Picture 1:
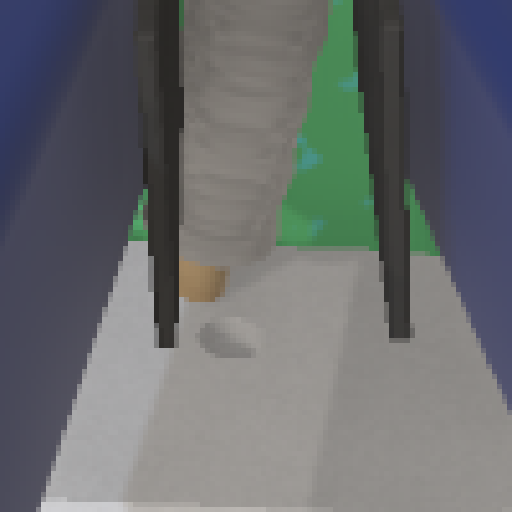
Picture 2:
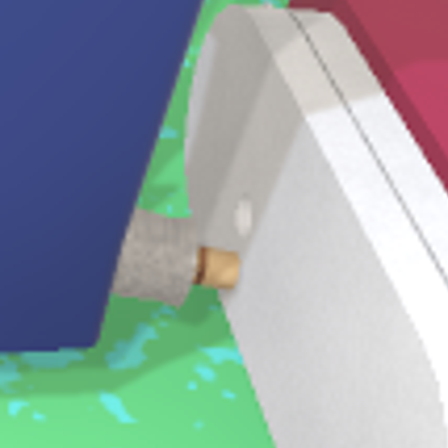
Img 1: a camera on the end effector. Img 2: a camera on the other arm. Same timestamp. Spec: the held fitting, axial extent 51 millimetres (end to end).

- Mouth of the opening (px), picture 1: [232, 338]
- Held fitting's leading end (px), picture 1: [196, 284]
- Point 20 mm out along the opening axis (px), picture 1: [247, 112]
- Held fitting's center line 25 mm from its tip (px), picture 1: [255, 18]
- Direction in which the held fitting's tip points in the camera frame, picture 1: [-0.14, 0.86, 0.49]
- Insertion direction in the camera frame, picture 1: [-0.02, 0.90, 0.44]
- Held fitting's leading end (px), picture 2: [234, 271]
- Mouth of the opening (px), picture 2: [244, 216]
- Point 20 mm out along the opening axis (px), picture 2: [79, 205]
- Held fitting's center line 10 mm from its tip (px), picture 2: [152, 256]
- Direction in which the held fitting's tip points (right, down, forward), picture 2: [0.98, 0.19, 0.09]
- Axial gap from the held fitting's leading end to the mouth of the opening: 0.5 mm
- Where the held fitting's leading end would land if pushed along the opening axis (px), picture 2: [237, 271]
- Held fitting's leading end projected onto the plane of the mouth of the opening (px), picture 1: [196, 289]
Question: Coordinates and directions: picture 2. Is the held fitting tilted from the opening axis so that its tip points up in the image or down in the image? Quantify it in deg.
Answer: Down, 7.0°
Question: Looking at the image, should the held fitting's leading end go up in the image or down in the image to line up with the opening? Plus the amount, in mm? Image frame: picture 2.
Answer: Up, 6.6 mm
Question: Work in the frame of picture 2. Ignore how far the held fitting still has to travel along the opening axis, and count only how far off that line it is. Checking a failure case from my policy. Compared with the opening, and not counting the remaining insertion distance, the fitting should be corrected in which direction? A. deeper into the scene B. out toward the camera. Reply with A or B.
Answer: B
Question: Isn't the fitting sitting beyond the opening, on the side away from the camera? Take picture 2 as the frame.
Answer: Yes
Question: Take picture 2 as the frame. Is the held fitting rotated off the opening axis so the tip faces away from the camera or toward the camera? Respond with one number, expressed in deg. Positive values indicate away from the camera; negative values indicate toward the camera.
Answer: -3.9
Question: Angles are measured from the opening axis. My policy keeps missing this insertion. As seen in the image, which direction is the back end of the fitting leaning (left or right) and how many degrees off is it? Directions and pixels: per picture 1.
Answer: Right, 7.4 degrees
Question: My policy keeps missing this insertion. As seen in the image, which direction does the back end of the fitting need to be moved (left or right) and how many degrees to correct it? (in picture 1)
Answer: Left, 7.4 degrees
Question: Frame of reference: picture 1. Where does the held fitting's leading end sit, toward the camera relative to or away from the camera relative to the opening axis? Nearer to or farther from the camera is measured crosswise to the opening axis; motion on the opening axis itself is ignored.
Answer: Away
